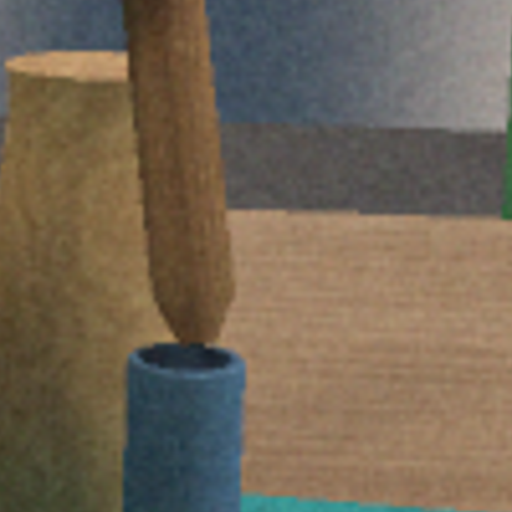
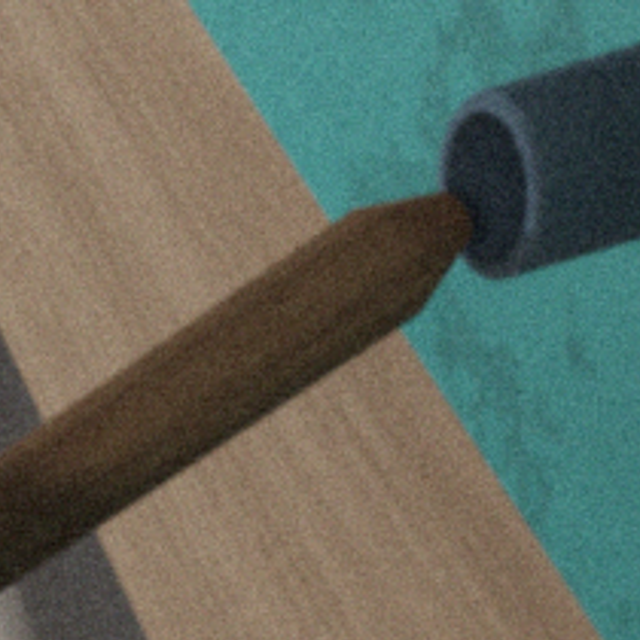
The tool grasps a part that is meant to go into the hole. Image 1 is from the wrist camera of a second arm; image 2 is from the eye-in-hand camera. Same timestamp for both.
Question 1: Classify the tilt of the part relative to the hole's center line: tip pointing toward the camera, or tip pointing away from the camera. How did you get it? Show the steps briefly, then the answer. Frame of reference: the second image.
If it were straight, the part would be seen about 62° from end-on
It's seen about 69° from end-on
Its tail end leans 69 - 62 = 7° away from the camera, so its tip points toward the camera
=> Toward
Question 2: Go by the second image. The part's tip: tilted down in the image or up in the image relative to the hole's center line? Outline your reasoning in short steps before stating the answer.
Tip at [454, 215]
30 mm back along its center line: [134, 432]
If it were straight, that would be at [98, 323]
The difference has a component of 117.0 px down in the image
At about 12.08 px/mm, that's 117.0 / 12.08 = 9.7 mm
Its tail end leans asin(9.7 / 30) = 19° that way, so its tip points up in the image
=> Up
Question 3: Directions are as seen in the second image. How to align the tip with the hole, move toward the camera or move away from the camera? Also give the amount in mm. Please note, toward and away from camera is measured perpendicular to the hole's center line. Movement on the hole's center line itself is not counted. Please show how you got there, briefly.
The second image: tip at [454, 215], hole at [483, 189]
The first image: tip at [198, 344], hole at [186, 357]
Let g be the gap along the axis, d the offset away from the second image's camera, and s the offset downward in the second image
s ≈ 1.3 mm
In the second image it looks 2.3 mm out along the axis: 0.87 g + 0.49 d = 2.3
In the first image it looks 1.5 mm across the axis (right is positive): 0.75 d - 0.66 s = 1.5
Solving: g = 0.9 mm, d = 3.1 mm
=> Toward, 3.1 mm
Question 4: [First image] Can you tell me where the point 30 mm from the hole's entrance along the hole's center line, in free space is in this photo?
[194, 113]
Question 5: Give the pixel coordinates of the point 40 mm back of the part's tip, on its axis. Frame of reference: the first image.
[165, 22]
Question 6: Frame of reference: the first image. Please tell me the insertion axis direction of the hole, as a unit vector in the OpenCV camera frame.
[-0.02, 0.98, 0.19]
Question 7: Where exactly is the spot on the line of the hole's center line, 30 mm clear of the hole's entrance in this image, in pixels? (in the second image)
[115, 301]
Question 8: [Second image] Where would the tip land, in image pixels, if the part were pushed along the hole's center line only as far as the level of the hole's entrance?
[465, 212]
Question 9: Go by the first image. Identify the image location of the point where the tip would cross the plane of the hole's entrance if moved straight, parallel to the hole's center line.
[198, 351]
